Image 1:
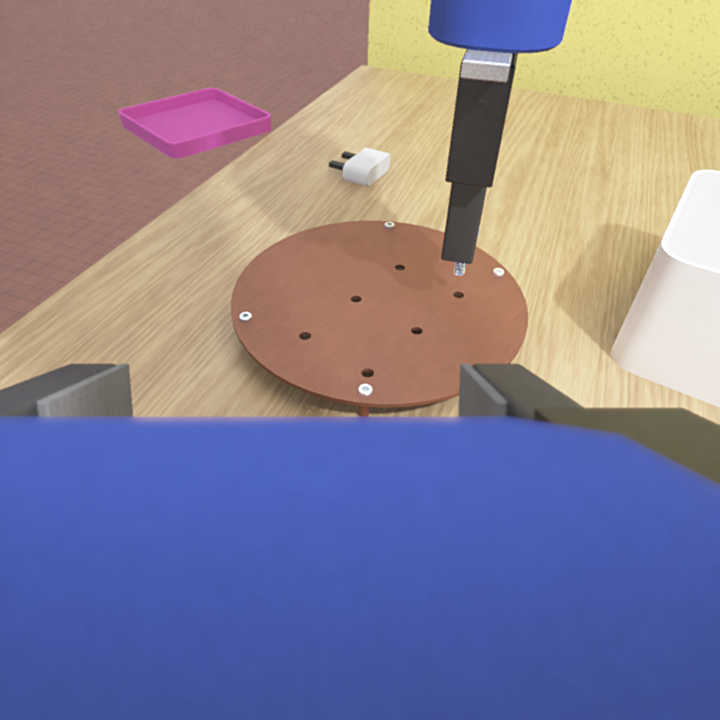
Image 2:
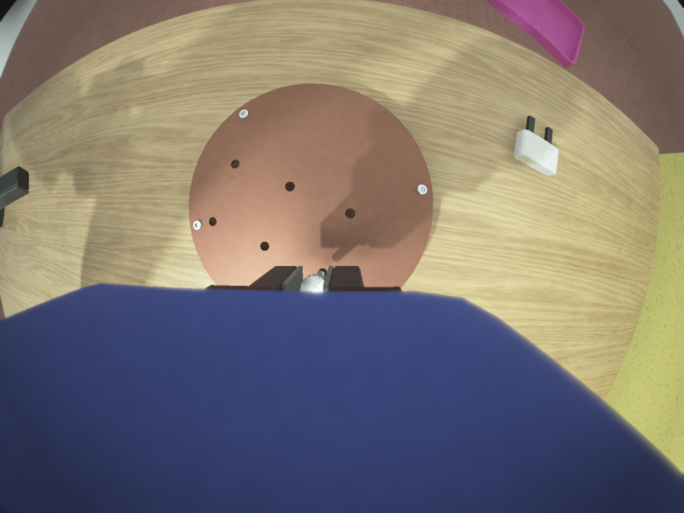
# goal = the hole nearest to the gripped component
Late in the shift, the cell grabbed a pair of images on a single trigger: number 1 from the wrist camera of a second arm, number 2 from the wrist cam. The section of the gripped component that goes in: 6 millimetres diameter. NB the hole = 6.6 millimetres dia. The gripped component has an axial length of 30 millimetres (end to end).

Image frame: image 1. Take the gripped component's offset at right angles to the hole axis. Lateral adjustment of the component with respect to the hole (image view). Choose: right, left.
Right
